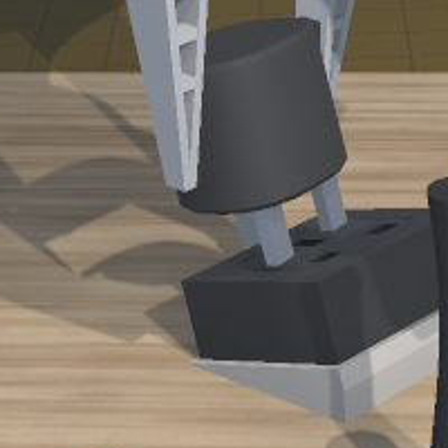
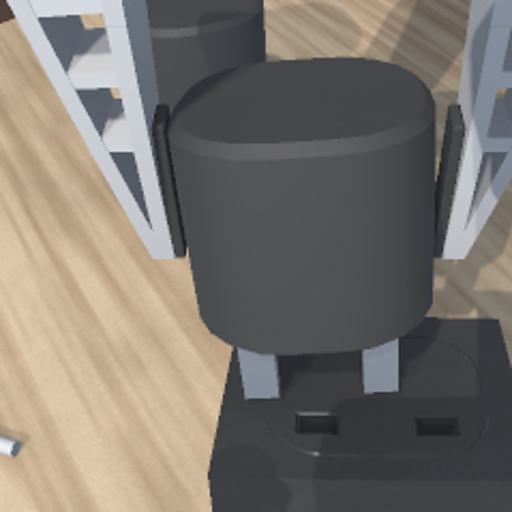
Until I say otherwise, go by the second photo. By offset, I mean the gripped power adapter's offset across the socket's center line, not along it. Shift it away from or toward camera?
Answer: Toward
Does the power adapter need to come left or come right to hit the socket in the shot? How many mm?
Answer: Right, 11.0 mm
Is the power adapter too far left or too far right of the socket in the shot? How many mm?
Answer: Left, 11.0 mm
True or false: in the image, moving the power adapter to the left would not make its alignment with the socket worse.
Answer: False
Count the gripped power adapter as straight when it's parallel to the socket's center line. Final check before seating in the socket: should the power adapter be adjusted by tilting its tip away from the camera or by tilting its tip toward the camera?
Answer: It should be adjusted by tilting its tip 2.8° toward the camera.
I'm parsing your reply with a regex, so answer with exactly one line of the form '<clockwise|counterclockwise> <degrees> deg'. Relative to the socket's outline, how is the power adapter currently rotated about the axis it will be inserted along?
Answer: counterclockwise 2.4 deg
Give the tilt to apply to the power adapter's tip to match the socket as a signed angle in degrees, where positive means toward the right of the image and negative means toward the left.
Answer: -3.8°
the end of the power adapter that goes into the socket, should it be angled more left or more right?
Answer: left
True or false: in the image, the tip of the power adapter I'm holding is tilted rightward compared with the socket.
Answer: True
